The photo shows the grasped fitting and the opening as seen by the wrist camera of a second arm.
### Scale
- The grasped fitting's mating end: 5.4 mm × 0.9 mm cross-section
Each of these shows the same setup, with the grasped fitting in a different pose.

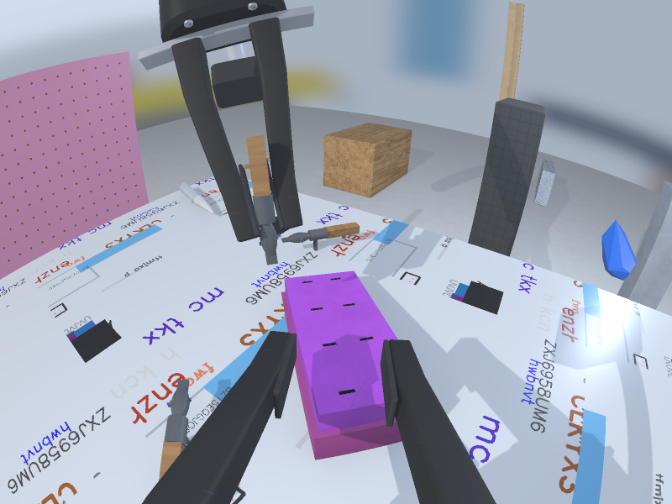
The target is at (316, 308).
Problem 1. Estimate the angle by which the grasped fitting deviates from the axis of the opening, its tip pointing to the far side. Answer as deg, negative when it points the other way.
-2.5

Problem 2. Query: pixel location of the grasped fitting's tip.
(272, 264)

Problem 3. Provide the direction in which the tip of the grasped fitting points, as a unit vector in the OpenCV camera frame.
[0.08, 0.93, 0.36]

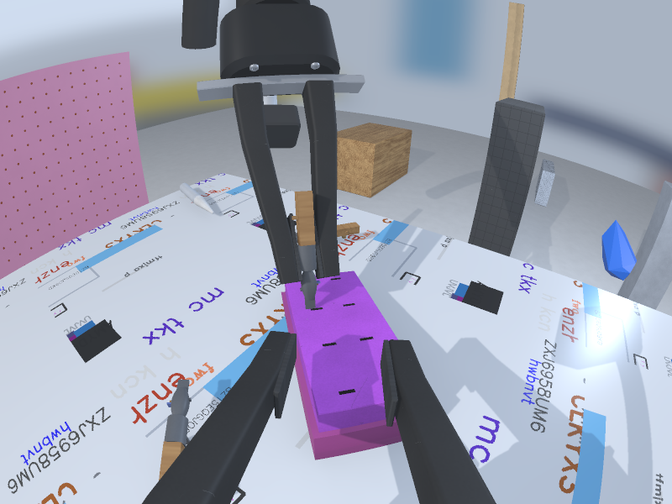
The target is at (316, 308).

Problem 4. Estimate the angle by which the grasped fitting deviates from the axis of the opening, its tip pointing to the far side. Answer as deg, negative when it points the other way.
-12.6

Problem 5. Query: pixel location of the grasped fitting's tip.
(310, 308)

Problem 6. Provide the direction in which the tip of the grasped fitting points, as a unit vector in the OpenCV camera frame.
[0.04, 0.98, 0.19]

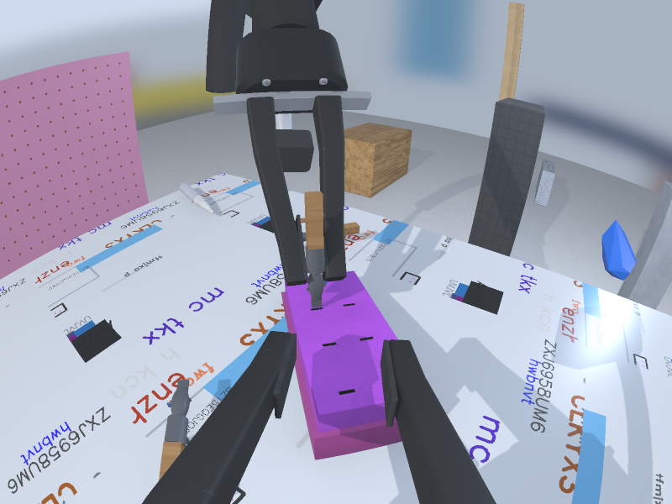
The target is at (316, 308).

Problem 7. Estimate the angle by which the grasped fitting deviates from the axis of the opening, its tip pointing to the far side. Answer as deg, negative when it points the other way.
0.0

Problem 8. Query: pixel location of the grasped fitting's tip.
(316, 306)

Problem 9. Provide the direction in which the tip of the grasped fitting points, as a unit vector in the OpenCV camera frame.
[0.00, 0.92, 0.40]

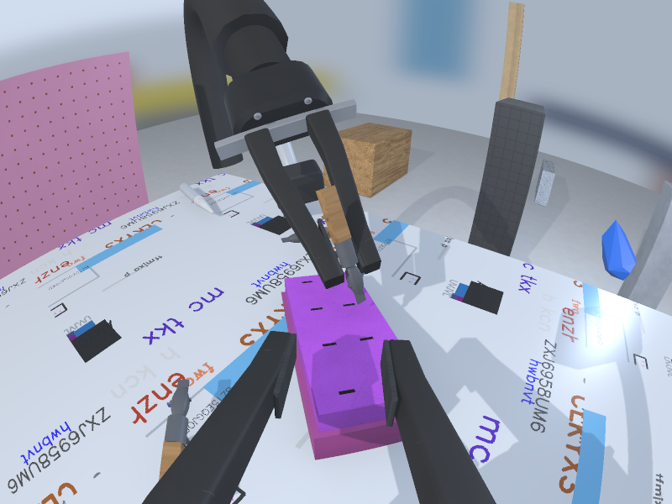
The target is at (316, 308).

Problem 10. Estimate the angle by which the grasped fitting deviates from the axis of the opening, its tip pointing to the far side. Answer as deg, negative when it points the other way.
-9.2

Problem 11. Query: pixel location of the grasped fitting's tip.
(361, 302)

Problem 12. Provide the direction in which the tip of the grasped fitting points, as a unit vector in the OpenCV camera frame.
[0.30, 0.92, 0.23]

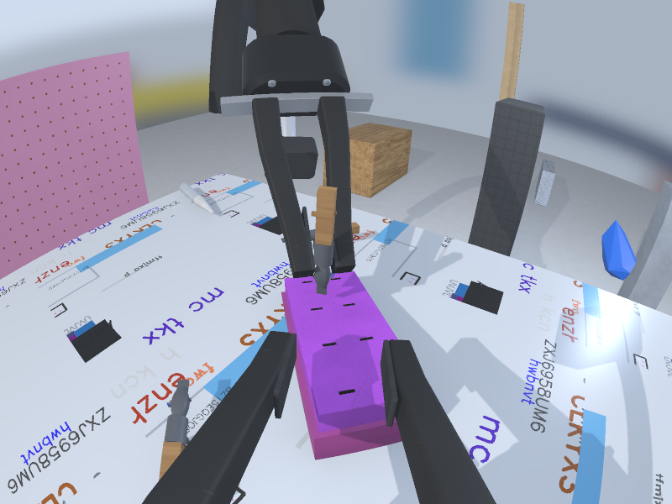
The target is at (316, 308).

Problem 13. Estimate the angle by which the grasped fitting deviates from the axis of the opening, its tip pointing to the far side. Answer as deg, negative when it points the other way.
+13.8

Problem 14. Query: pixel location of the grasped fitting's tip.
(321, 293)

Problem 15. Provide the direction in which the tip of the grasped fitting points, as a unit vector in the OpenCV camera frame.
[-0.07, 0.80, 0.60]

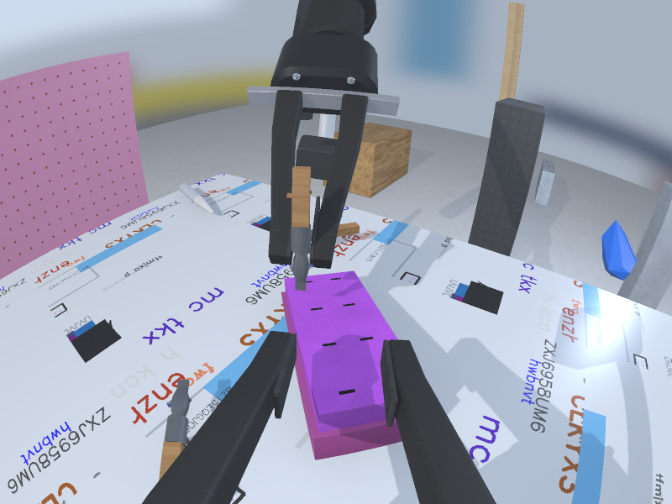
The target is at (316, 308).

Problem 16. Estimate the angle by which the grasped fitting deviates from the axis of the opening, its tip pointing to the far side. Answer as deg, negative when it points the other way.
-0.5

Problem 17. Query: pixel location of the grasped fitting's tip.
(300, 290)

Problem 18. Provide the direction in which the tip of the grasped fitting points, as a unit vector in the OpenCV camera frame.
[-0.04, 0.92, 0.39]
